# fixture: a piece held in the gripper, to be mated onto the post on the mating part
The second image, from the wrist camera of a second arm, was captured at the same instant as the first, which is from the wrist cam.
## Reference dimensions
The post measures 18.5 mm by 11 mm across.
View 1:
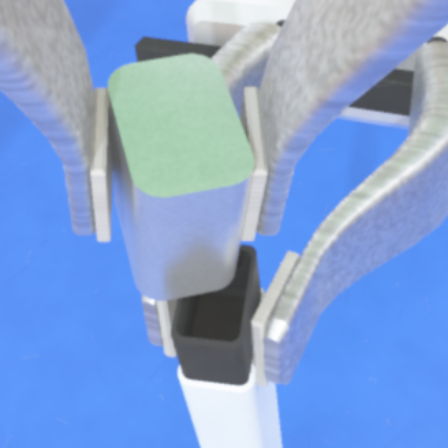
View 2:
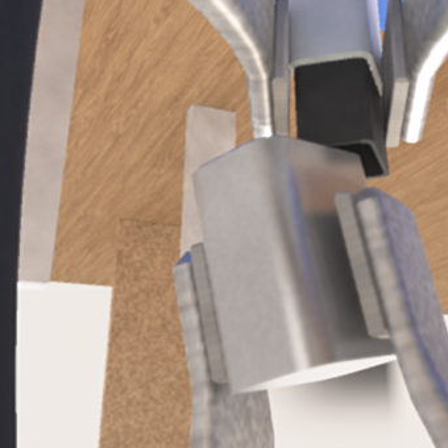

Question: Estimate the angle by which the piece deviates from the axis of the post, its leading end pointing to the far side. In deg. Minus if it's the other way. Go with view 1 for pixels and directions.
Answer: 5

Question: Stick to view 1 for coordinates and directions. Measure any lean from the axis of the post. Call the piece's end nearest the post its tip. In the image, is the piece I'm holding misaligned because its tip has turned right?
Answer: No

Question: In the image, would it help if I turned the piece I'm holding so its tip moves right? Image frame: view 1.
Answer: Yes

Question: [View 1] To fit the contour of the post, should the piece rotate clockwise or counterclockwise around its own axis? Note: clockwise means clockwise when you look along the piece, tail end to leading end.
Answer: Clockwise

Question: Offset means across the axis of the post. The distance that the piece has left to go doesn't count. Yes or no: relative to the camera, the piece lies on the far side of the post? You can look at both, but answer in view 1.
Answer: Yes

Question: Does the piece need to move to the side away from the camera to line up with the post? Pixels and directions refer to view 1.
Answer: No

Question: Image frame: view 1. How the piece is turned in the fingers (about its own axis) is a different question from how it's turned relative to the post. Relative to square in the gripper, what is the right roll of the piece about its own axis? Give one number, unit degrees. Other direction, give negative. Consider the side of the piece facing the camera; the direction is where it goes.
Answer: 13

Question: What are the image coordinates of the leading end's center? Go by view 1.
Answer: (173, 233)

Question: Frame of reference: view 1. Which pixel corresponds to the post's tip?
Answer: (214, 292)

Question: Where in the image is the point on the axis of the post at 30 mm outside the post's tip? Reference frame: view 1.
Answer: (189, 167)

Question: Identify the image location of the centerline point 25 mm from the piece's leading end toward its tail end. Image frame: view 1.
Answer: (177, 134)

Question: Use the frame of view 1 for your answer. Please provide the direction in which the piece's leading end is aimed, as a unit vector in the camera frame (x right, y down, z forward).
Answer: [0.02, 0.57, 0.82]

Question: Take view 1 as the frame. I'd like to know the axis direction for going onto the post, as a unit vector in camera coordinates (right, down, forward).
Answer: [0.19, 0.62, 0.77]

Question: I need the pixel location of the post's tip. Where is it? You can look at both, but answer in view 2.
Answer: (345, 163)

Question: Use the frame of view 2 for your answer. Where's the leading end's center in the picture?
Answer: (278, 165)

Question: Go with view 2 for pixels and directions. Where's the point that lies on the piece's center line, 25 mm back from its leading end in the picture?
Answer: (320, 348)

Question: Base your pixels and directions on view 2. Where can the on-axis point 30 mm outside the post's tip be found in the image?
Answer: (360, 377)

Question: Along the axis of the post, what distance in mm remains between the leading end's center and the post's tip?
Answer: 2.2 mm

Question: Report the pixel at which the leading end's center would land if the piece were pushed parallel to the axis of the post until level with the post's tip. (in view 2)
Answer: (278, 151)

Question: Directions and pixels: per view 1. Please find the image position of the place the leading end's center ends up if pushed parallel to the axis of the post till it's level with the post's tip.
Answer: (174, 240)

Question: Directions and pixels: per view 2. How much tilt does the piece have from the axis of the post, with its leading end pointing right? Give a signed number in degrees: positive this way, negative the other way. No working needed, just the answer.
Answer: -10
